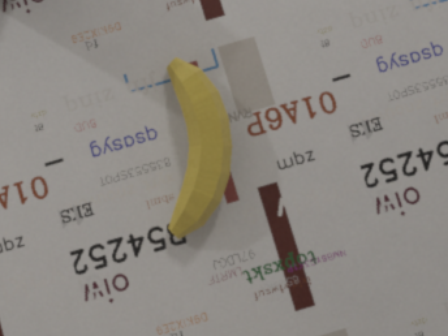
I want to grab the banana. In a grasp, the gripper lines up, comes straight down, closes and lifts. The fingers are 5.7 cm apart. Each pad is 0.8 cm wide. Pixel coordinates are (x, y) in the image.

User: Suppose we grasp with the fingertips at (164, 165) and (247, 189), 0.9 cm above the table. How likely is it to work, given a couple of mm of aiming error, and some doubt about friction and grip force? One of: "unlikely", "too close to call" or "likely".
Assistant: likely
